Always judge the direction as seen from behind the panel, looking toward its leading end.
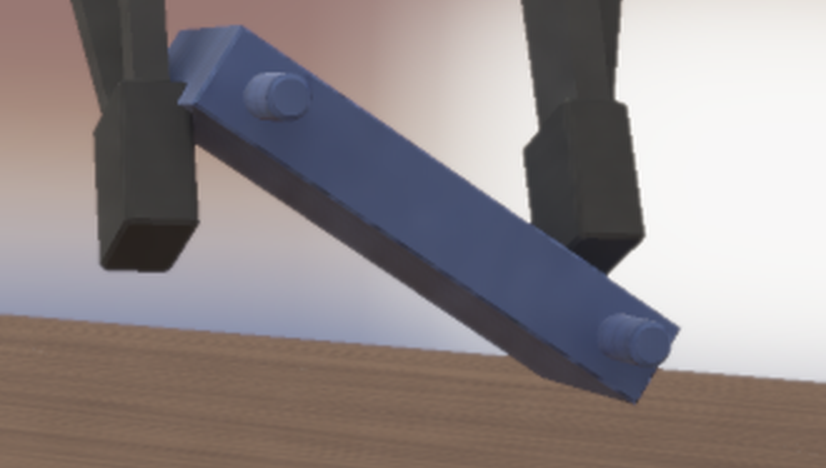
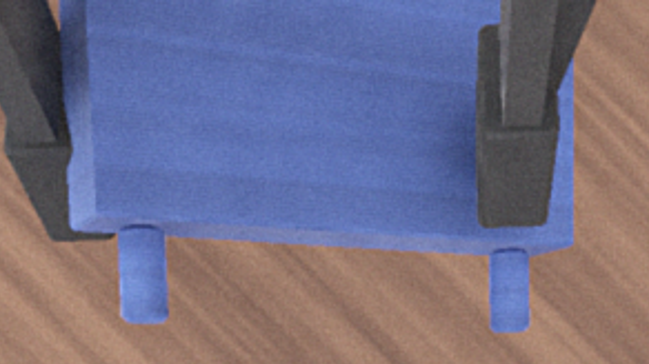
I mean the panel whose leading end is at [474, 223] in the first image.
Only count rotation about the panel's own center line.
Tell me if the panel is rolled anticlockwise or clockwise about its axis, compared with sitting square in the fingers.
anticlockwise
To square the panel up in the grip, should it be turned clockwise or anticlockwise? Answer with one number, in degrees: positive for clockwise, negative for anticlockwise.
31
